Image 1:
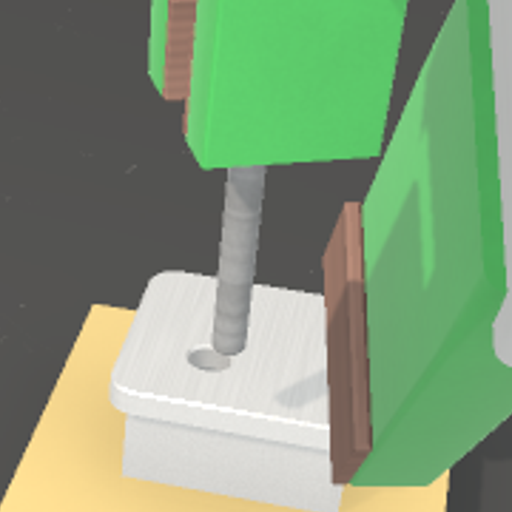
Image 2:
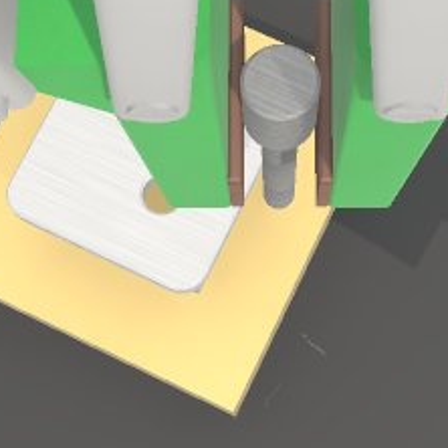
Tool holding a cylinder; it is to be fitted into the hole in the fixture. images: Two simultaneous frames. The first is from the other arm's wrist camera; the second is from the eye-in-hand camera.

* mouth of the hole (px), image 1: x=210, y=357
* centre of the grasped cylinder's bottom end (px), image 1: x=228, y=349
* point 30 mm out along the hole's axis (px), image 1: x=229, y=193
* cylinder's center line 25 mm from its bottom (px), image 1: x=243, y=197
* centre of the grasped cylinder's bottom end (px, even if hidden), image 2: x=278, y=195
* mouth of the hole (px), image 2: x=161, y=193
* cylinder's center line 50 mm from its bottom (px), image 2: x=280, y=98
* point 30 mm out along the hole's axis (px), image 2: x=143, y=143
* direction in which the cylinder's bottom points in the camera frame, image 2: [0.00, 0.23, 0.97]
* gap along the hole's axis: 15.8 mm
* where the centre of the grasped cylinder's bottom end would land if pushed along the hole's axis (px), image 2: x=278, y=217
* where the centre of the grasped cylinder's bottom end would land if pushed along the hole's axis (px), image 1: x=217, y=435
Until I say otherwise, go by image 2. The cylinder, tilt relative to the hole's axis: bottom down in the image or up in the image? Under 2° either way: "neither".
neither
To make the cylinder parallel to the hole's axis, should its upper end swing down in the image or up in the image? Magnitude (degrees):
up, 1.0°
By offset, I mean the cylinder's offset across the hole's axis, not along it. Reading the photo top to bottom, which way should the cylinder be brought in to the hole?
Toward the top
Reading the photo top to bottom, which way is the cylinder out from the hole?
Toward the bottom
